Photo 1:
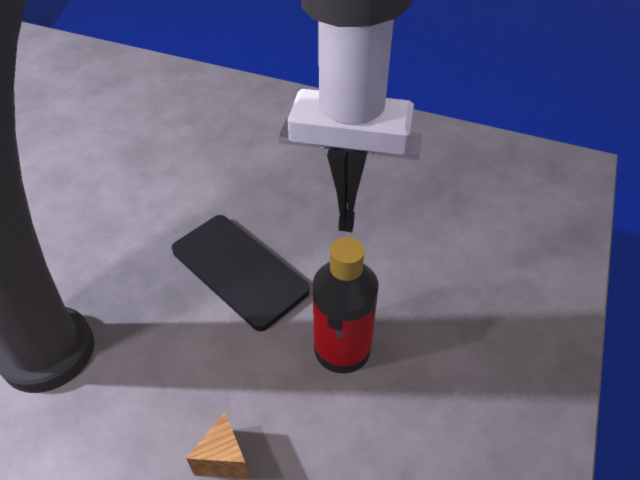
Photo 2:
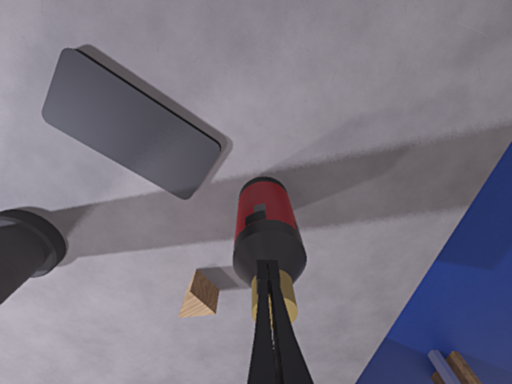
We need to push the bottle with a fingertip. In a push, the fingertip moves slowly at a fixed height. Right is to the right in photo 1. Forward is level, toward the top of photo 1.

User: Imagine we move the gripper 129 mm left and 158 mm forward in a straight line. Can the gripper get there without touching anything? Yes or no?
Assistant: Yes
